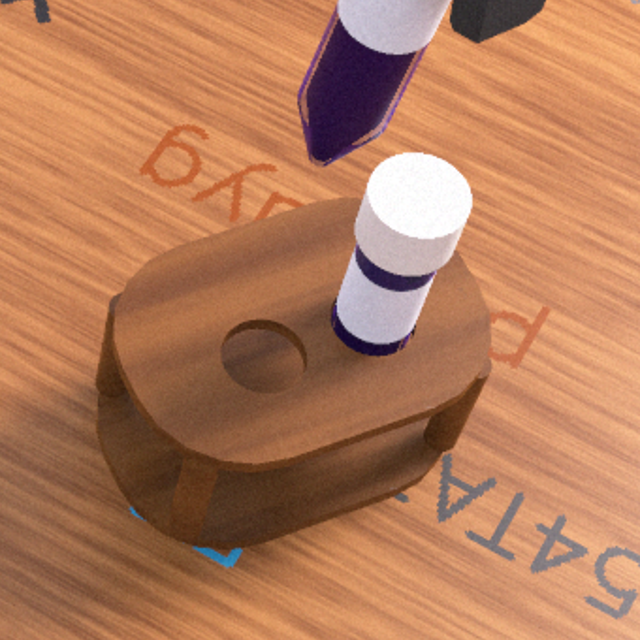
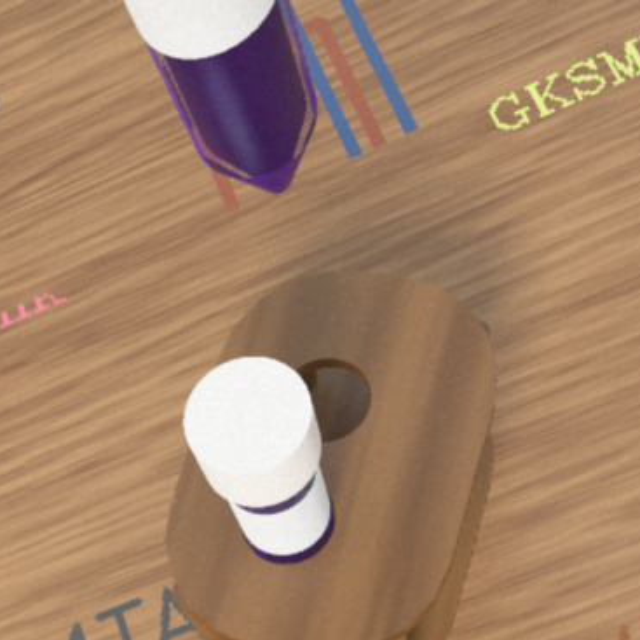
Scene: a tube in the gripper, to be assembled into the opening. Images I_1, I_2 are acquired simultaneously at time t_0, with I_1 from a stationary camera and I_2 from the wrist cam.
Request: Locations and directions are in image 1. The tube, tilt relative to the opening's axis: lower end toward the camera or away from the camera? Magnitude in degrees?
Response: Toward, 3°
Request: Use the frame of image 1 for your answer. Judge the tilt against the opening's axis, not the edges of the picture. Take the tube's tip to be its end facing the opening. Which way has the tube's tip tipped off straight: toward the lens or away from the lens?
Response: Toward the lens, by 3°.
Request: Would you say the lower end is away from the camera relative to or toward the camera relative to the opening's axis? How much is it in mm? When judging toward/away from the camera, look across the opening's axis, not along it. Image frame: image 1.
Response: Away, 0.4 mm
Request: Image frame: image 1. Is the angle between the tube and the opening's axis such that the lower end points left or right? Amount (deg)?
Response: Left, 5°
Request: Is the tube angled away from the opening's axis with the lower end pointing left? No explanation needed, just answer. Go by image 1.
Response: Yes
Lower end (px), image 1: (319,157)
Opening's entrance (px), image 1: (263,356)
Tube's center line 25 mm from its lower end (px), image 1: (382,24)
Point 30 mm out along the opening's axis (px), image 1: (301,235)
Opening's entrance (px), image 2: (324,400)
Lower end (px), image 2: (277,180)
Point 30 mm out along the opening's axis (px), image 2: (292,273)
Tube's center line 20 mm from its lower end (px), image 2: (226,46)
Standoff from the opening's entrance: 45.9 mm
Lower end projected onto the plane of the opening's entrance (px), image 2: (330,399)
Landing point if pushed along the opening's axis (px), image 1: (260,352)
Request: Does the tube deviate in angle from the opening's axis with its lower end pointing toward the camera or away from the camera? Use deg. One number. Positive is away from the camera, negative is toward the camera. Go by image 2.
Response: 5
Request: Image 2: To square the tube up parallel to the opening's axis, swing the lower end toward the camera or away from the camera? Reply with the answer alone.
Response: Toward
